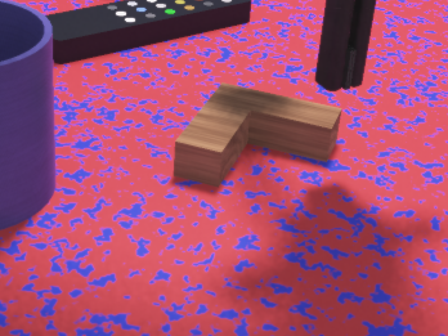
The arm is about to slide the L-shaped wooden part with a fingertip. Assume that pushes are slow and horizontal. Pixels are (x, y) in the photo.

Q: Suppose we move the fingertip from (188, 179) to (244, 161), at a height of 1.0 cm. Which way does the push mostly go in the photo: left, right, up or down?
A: right

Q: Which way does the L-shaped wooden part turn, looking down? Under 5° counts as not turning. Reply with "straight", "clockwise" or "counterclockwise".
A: counterclockwise
